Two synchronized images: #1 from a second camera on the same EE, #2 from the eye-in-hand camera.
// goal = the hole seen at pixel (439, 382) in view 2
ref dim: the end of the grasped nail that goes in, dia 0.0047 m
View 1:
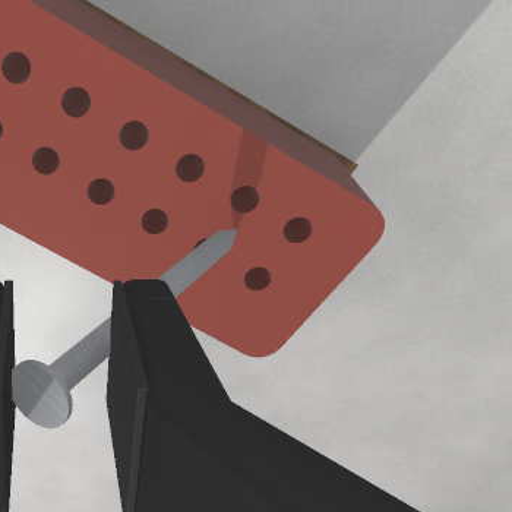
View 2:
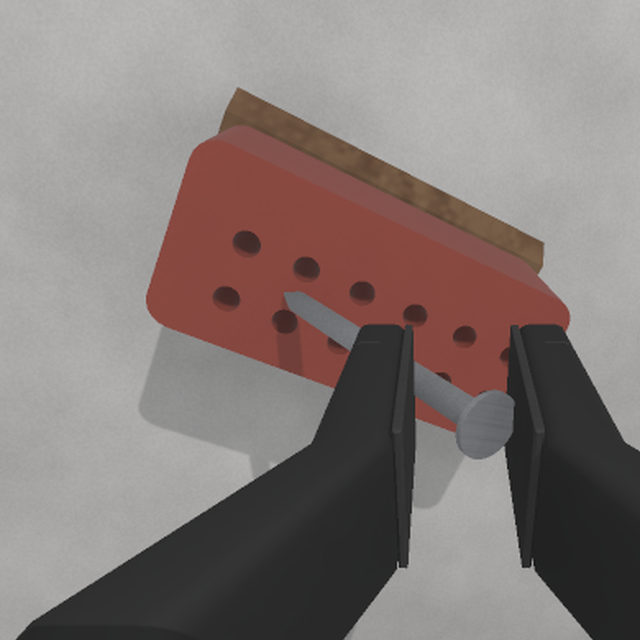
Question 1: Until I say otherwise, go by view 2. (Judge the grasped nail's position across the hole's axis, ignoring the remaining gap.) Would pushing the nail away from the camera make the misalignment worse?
No

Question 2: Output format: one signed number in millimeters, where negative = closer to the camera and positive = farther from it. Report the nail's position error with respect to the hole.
-26

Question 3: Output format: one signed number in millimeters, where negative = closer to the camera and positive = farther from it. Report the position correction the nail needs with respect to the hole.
26

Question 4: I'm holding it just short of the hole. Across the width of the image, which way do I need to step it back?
To the right.

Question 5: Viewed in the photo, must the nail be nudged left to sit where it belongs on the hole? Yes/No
No

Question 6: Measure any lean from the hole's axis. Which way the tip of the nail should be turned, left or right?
It should be turned to the right.

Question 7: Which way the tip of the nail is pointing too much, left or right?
It points too much to the left.
